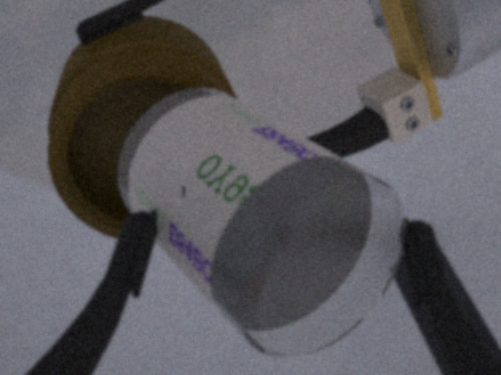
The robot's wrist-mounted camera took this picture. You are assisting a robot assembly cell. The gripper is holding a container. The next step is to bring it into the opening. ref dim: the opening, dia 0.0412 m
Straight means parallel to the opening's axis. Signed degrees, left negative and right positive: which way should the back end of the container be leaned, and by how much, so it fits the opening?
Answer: -21°
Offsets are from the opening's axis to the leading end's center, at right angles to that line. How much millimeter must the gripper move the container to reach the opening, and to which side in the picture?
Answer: 9.2 mm to the left
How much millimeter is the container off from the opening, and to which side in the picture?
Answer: 9.2 mm to the right
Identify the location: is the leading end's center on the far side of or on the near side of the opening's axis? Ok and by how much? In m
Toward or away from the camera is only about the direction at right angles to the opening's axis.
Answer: 0.0028 m to the near side
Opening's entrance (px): [148, 160]
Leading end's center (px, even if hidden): [187, 159]
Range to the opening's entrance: 14.7 cm
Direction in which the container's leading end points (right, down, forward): [-0.60, -0.23, 0.77]
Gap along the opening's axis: 0.0080 m
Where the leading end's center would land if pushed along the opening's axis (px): [183, 144]
